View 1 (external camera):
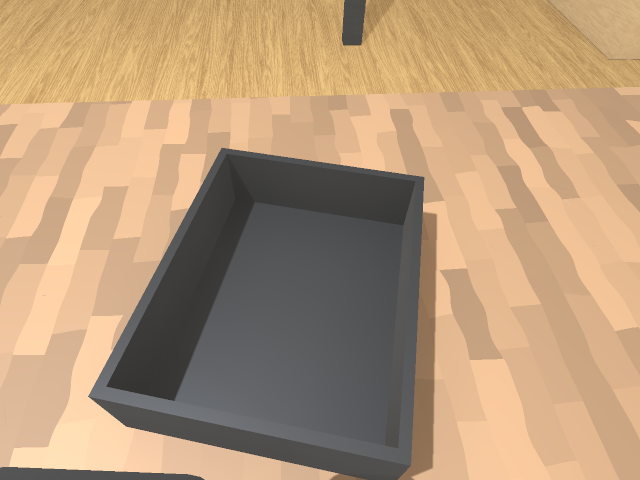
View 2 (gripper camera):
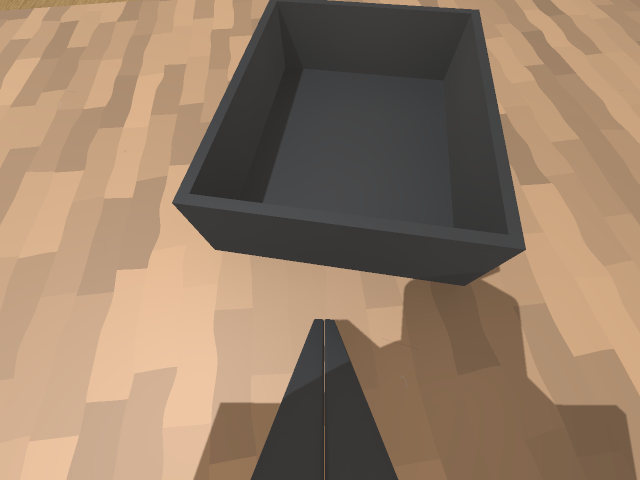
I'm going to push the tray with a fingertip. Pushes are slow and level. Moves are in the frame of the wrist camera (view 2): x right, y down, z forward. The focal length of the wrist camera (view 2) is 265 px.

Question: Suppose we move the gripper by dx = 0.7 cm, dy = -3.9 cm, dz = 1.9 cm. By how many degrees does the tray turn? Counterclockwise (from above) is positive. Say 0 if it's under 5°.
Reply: 0

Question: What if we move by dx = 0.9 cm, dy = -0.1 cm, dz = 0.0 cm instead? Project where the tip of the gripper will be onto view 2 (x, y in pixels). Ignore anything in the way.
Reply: [351, 332]

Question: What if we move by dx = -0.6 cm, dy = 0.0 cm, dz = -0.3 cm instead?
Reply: [305, 340]

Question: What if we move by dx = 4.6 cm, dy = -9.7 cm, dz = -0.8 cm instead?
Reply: [478, 25]

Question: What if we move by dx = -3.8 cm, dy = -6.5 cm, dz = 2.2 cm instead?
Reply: [231, 160]

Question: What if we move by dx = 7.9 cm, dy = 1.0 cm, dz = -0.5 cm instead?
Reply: [578, 373]
